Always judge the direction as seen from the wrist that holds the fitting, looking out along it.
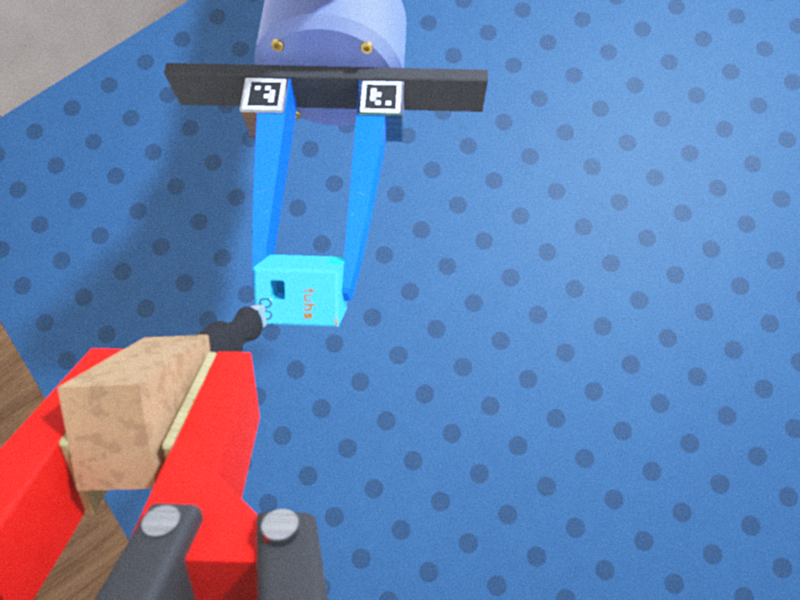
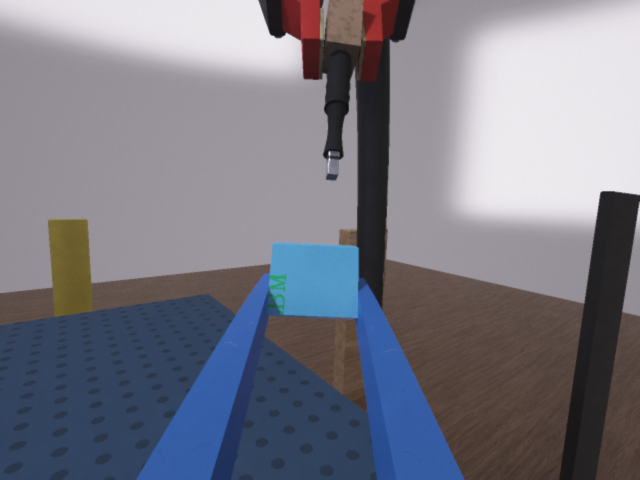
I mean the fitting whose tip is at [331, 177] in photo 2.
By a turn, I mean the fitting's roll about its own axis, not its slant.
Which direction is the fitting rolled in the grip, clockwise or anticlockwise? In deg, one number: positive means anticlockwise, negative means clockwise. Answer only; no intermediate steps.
5
